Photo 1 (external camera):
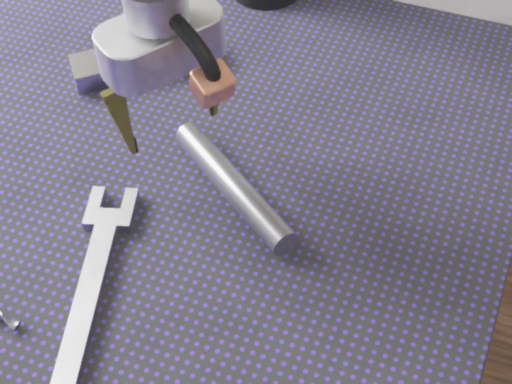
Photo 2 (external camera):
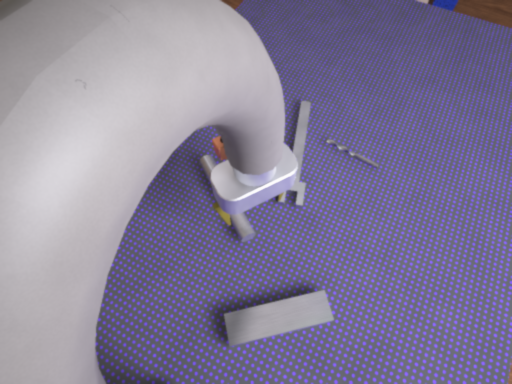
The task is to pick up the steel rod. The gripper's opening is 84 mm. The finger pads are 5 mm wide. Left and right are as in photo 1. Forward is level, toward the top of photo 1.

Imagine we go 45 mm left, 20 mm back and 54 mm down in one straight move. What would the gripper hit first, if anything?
The steel rod
